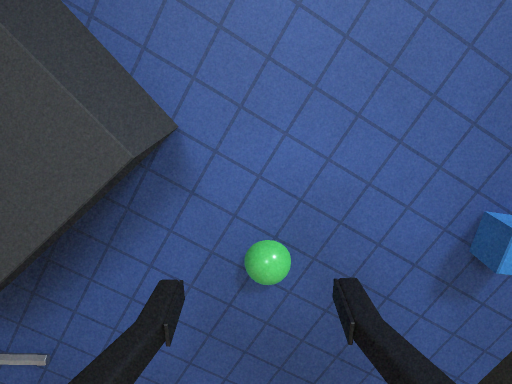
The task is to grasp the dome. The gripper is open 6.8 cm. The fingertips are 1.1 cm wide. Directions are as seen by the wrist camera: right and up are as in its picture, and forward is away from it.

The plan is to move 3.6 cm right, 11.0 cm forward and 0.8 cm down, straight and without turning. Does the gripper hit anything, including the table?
Yes.
